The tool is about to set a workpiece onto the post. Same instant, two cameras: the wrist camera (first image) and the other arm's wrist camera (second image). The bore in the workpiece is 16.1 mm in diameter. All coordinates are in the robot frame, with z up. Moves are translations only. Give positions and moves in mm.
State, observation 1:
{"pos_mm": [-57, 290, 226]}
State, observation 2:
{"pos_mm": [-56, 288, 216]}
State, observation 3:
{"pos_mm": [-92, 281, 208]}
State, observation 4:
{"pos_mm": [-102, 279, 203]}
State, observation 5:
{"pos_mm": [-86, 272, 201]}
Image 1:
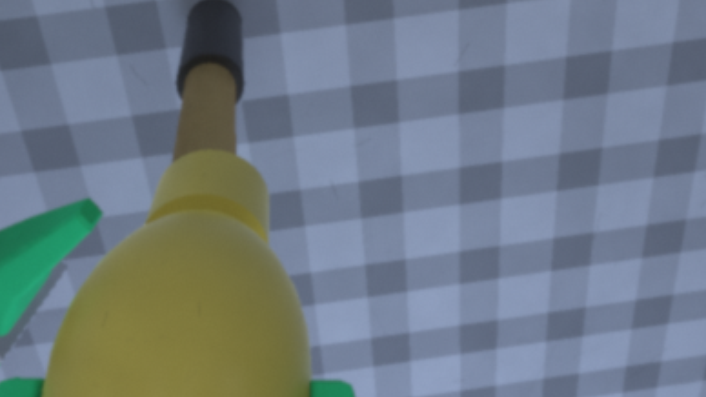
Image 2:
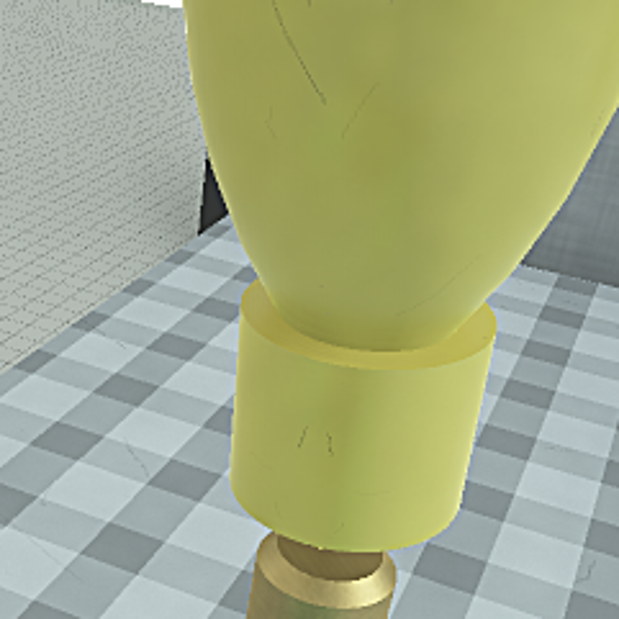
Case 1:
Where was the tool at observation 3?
[-92, 281, 208]

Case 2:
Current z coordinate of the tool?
201

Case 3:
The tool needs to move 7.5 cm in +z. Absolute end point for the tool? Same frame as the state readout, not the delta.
[-86, 272, 276]
